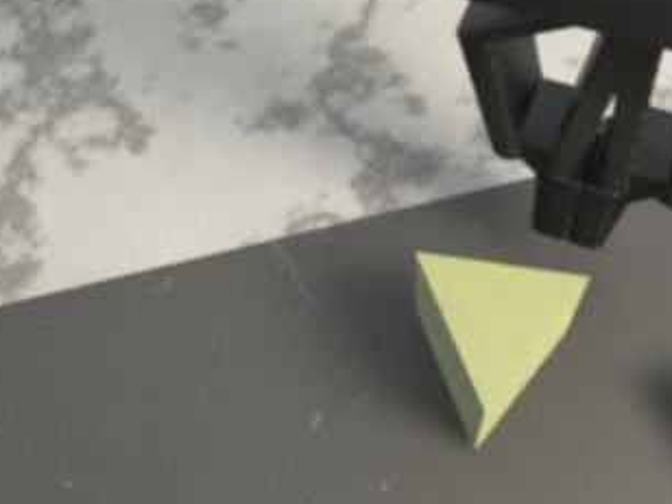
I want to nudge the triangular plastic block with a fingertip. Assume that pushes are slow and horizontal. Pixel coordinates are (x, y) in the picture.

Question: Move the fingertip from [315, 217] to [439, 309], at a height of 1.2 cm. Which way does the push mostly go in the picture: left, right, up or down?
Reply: right

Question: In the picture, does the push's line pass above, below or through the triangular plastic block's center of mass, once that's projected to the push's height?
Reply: Through it

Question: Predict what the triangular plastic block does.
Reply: It slides along with almost no turn.
